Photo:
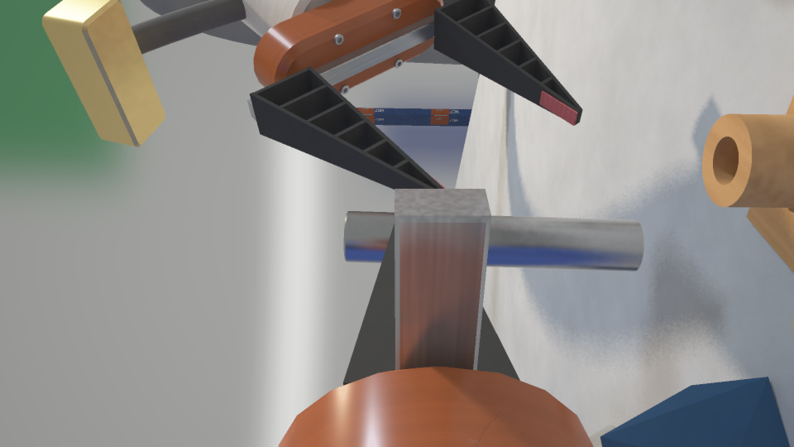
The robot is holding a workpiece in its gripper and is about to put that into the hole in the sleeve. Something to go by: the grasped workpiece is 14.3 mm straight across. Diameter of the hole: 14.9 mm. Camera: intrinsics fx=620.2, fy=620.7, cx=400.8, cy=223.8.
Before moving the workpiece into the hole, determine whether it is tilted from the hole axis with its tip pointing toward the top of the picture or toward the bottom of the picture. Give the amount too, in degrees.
Down, 1.1 deg
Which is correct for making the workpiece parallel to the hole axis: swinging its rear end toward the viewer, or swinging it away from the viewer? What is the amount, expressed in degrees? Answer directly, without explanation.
Toward, 1.4 deg
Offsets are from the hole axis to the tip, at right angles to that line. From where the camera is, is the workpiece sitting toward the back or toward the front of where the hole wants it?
front
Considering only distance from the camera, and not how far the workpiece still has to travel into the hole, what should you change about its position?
Move it farther from the camera
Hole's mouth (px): (725, 160)
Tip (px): (634, 245)
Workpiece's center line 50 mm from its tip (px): (455, 239)
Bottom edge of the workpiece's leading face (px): (633, 271)
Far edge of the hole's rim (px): (712, 162)
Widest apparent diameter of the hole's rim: 49 px
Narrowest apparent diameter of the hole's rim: 26 px
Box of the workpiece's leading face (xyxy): [625, 220, 644, 271]
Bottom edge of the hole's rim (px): (724, 185)
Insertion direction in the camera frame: [1.00, 0.01, 0.01]
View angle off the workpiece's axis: 69.9 deg
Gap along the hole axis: 34.6 mm
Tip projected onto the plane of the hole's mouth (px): (757, 247)
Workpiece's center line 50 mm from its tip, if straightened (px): (455, 243)
